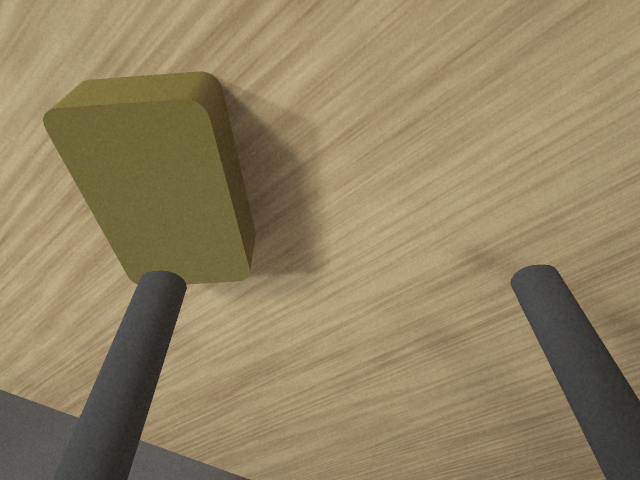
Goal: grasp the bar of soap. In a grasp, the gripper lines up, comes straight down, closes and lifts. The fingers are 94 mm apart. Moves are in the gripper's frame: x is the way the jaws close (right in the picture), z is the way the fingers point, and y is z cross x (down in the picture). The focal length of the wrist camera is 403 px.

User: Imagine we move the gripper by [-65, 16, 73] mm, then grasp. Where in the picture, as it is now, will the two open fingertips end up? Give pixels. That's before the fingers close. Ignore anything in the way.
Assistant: [88, 189] and [296, 186]

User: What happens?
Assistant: It's held firmly, and lifts cleanly.
